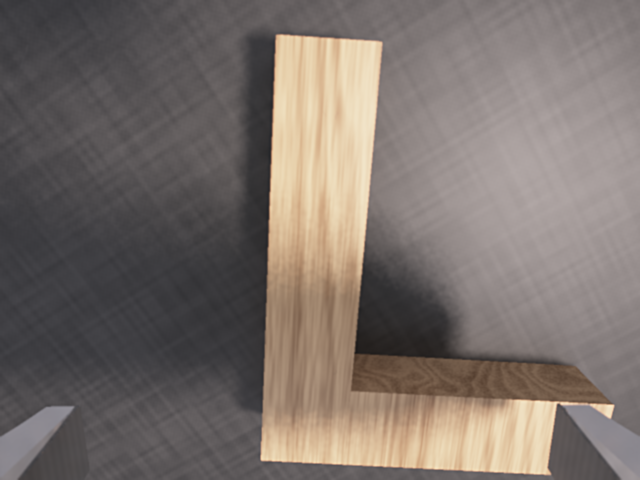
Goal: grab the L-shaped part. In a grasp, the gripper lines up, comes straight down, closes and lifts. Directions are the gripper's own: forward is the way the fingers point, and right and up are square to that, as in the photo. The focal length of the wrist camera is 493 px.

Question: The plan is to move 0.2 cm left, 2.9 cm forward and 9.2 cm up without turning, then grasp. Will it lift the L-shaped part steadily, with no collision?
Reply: Yes
